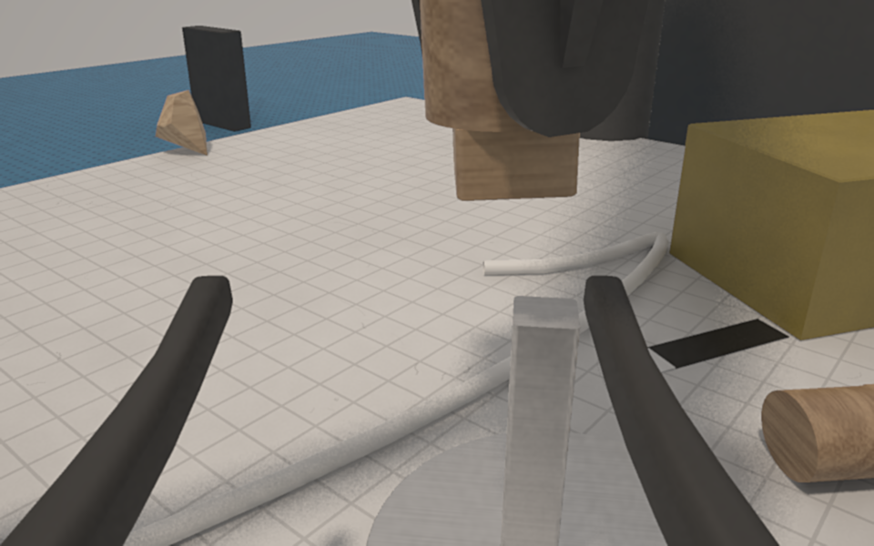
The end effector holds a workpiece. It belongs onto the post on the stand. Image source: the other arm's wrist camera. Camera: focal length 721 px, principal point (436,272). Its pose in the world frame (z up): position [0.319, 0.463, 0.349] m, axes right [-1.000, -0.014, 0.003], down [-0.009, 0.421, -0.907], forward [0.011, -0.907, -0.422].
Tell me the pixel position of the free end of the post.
(545,311)

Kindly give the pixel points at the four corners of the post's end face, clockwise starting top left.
(513,295), (576,298), (580,329), (512,325)

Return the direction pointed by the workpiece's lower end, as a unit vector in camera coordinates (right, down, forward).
[0.04, 0.90, 0.43]

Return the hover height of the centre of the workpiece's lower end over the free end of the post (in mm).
20 mm

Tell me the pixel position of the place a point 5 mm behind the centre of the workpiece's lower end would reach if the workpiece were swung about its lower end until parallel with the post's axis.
(513,145)

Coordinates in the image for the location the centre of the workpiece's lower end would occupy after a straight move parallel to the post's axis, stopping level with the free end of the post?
(505,308)

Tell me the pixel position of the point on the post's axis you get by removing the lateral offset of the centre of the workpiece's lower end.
(555,182)

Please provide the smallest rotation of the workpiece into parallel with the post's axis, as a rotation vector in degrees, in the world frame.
[1, -2, 0]

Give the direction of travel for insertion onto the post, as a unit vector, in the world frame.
[0.00, 0.00, -1.00]

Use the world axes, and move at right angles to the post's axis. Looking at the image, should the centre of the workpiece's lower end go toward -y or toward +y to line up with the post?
+y

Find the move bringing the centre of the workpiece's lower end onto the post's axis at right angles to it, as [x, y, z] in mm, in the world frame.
[-6.0, 0.7, 0.0]

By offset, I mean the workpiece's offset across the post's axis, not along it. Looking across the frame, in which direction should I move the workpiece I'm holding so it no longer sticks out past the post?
To the right.

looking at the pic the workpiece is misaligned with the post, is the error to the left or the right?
to the left

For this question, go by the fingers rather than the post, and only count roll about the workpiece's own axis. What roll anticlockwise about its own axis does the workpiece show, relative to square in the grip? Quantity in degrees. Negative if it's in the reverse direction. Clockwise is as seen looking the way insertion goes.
-22

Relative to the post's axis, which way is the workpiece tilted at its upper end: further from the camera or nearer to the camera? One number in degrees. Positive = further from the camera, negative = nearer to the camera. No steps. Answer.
-1

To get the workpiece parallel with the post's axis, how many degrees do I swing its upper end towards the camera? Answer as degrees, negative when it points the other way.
-1

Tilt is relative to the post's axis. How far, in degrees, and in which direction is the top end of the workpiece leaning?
2° to the left

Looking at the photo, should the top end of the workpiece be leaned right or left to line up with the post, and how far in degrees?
Right, 2°

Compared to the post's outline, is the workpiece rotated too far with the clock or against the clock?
against

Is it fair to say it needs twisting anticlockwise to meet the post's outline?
No

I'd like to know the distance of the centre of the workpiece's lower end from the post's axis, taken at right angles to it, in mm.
6 mm
